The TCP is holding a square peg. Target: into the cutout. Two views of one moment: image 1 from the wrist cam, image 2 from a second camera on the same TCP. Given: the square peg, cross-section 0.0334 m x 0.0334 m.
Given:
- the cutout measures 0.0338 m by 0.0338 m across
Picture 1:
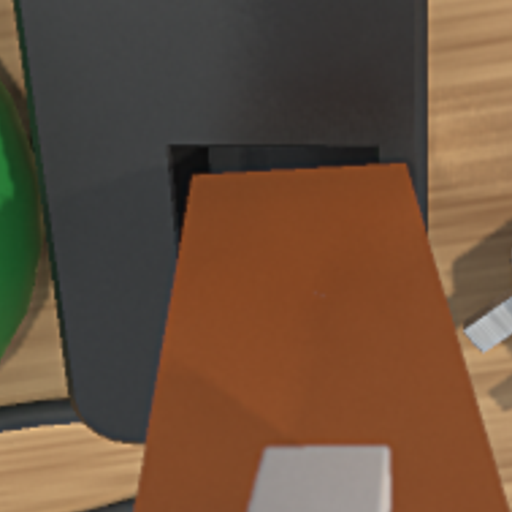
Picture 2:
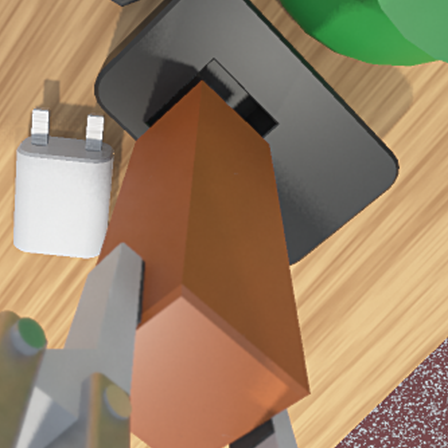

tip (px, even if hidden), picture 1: (306, 262)
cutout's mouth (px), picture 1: (277, 242)
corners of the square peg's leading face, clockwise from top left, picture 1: (201, 179), (397, 168), (402, 339), (219, 353)
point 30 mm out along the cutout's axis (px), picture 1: (252, 325)
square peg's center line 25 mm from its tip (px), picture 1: (310, 334)
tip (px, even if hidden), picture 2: (201, 141)
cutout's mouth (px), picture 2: (212, 123)
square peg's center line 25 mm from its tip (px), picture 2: (199, 175)
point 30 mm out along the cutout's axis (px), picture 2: (218, 153)
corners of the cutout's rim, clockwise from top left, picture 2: (146, 122), (214, 59), (277, 124), (210, 183)
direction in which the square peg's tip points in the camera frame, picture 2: [0.10, -0.38, 0.92]
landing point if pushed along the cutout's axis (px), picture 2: (200, 133)
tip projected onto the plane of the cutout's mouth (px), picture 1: (311, 242)
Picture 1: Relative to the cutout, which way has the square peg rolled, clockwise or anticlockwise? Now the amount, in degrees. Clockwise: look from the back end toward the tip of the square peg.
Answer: 1 degree anticlockwise
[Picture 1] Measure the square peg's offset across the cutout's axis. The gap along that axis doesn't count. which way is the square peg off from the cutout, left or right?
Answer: right
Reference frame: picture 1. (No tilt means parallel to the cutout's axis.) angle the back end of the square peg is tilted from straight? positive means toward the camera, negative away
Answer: +3°
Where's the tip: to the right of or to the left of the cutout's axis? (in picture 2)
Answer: left
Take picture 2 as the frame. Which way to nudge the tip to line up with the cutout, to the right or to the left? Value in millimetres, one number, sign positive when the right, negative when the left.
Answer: 4.7
